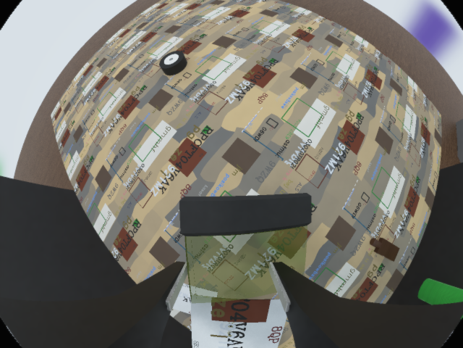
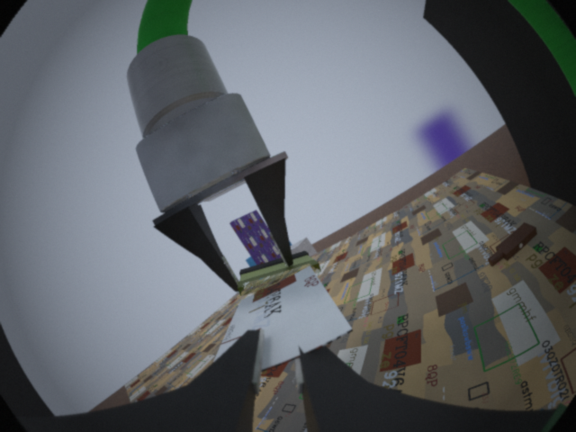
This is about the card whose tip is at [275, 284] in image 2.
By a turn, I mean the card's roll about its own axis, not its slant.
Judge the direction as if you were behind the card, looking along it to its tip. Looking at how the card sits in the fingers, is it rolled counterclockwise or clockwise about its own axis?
counterclockwise
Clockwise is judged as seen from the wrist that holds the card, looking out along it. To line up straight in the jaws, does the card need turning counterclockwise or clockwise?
clockwise
